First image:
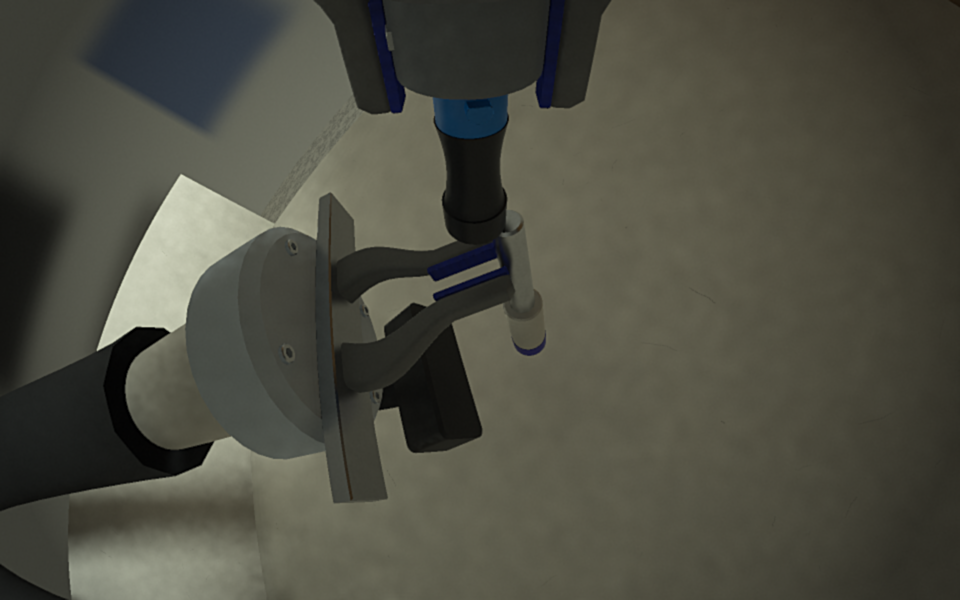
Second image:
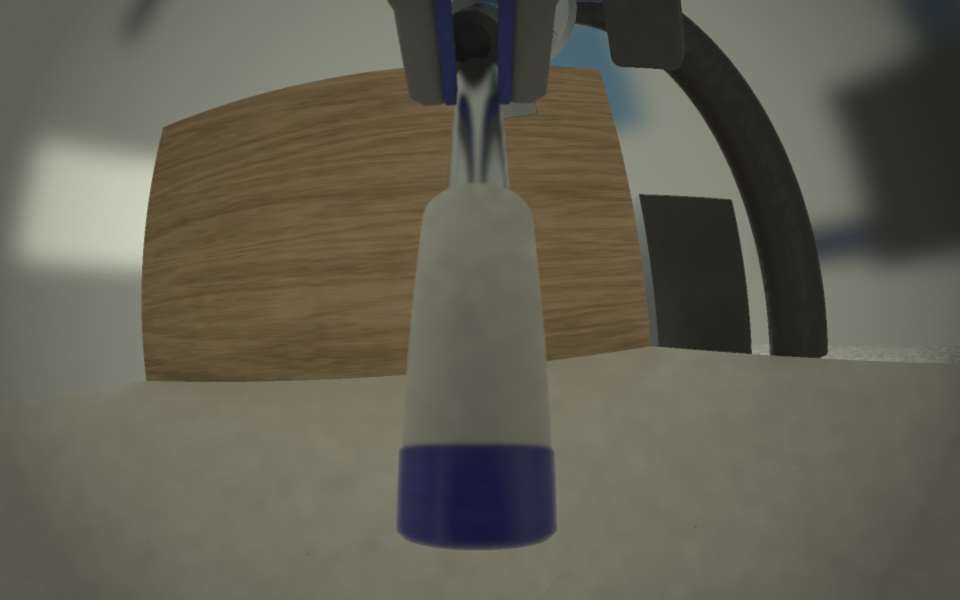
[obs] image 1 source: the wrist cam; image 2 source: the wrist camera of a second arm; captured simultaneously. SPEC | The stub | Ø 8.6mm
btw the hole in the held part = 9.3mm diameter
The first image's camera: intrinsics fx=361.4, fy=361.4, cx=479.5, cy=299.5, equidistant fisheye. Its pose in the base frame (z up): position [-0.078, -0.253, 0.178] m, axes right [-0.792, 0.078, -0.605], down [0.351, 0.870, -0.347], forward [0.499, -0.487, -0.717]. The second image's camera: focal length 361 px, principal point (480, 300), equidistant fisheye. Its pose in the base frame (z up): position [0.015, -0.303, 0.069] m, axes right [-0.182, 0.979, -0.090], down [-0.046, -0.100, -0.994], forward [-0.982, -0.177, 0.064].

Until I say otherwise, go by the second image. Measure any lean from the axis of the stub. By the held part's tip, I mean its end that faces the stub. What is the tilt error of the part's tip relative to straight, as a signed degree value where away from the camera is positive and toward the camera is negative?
-9°
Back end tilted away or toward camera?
away
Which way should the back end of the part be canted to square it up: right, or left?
It should be canted left.
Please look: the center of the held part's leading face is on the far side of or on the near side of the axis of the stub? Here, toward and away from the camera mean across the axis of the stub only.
Near side
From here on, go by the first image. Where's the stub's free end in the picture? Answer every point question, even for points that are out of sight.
(505, 221)
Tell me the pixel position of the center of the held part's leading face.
(475, 220)
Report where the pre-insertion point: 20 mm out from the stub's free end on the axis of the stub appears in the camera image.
(491, 157)
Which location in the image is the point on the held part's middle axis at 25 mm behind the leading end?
(472, 138)
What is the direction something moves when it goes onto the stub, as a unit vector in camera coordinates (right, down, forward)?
[0.19, 0.47, 0.86]
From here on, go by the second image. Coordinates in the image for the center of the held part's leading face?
(468, 43)
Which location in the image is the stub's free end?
(478, 74)
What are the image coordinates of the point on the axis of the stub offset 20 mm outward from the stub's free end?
(478, 43)
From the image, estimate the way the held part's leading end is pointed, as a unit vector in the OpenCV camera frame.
[-0.09, 0.78, -0.62]
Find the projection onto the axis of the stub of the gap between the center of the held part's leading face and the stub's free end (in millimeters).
1.4
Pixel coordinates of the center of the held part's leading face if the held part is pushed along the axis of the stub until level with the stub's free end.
(468, 45)
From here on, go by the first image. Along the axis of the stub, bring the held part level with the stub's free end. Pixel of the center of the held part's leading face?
(476, 224)
